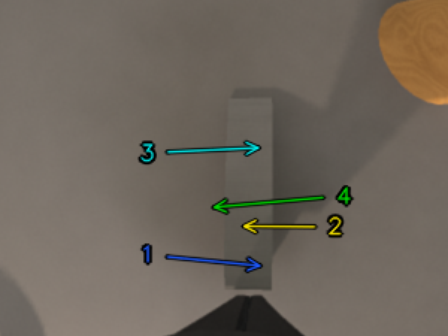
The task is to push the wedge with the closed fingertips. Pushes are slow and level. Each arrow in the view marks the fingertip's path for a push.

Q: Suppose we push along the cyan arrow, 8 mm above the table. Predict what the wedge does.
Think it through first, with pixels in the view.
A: The push goes from [167, 152] to [258, 147].
In the view, it goes mostly right.
The center of mass is at [250, 210].
The push's line passes above the center of mass.
Pushing right, above the center of mass, turns it clockwise.
Answer: It slides, and turns clockwise by about 30° (seen from above).
